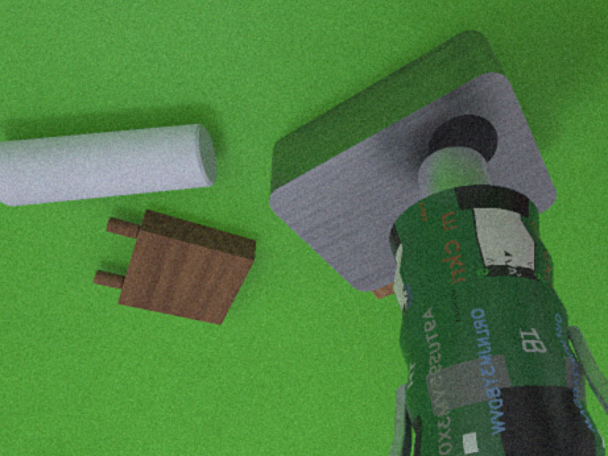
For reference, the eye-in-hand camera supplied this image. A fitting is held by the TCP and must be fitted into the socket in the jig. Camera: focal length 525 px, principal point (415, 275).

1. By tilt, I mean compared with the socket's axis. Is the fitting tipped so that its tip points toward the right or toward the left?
Its tip points toward the right.
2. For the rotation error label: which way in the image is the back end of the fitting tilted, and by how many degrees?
Left, 5°
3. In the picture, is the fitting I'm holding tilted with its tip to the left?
No
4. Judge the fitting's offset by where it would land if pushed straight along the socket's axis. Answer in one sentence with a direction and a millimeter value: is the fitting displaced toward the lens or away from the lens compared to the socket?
It is displaced 2 mm away from the lens.
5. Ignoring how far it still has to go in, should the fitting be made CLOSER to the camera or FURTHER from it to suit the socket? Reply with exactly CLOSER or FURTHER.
CLOSER
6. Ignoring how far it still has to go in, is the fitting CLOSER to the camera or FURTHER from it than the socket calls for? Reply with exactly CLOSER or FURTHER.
FURTHER
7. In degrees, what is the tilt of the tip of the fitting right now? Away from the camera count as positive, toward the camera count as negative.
-10°
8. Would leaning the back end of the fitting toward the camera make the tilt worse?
No
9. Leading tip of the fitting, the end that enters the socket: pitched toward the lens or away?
Toward the lens
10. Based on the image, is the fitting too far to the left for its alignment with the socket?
Yes
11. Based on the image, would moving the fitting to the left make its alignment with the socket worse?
Yes
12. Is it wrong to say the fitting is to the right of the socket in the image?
Yes
